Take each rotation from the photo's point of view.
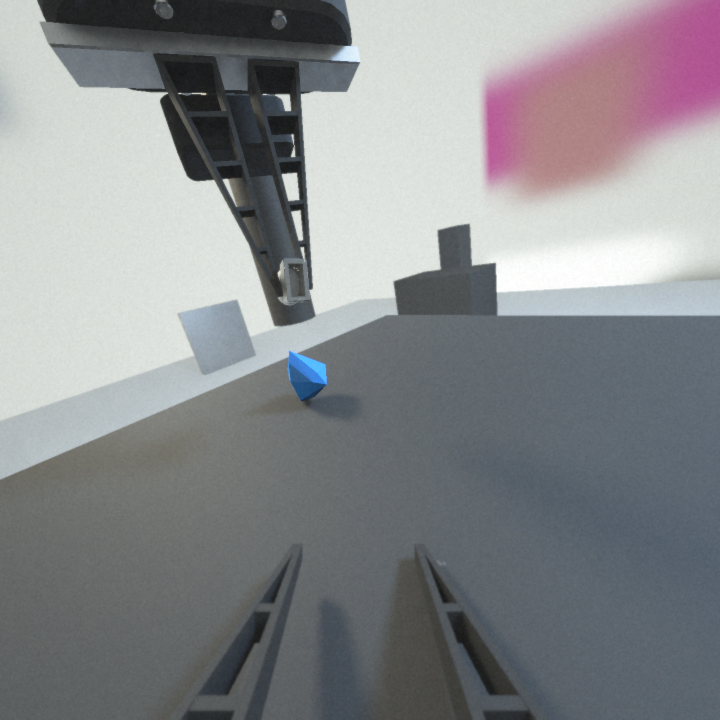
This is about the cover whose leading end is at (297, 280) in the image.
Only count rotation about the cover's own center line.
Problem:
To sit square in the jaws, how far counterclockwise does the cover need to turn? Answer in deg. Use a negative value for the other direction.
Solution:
11
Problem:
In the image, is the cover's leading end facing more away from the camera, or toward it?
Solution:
Toward
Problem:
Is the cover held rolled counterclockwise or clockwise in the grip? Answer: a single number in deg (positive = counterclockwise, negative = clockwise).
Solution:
-11
